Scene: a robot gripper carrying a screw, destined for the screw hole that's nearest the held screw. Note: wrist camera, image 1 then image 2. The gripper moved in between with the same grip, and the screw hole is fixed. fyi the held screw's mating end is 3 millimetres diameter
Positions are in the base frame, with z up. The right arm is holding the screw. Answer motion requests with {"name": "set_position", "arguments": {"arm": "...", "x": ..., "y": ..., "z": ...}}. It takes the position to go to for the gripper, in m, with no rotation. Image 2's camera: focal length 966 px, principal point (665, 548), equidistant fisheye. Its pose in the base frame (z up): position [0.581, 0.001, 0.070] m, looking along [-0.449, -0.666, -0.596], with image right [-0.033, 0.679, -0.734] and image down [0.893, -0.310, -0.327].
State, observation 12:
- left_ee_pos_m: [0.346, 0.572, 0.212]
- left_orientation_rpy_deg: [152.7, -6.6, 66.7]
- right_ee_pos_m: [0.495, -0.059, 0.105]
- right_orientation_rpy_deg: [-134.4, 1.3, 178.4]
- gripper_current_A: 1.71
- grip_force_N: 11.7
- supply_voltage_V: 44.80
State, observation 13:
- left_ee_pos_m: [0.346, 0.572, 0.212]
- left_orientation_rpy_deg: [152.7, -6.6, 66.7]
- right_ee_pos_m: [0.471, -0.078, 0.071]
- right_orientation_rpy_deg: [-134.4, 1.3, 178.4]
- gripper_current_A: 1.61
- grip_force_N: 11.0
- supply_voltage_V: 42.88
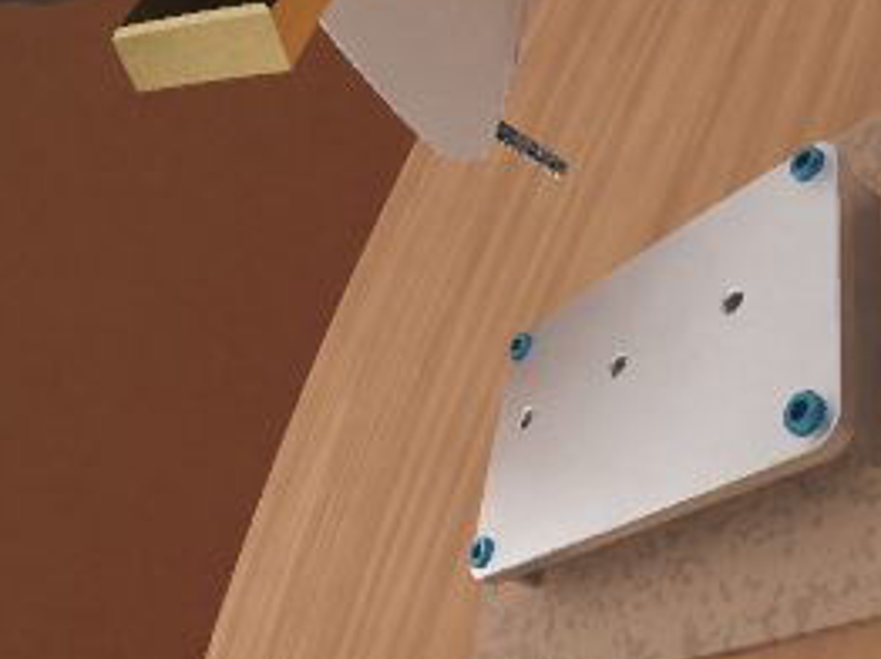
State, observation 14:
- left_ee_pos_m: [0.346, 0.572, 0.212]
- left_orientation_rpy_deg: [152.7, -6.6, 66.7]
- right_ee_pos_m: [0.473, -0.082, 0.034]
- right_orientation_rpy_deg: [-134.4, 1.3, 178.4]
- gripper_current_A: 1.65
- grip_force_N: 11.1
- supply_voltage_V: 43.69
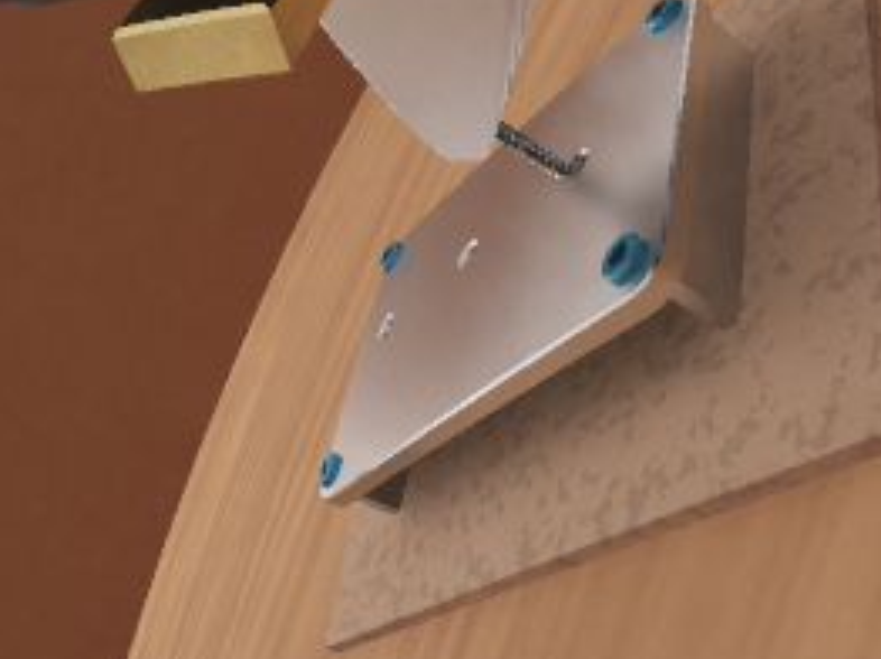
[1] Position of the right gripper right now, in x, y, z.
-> [0.473, -0.082, 0.034]
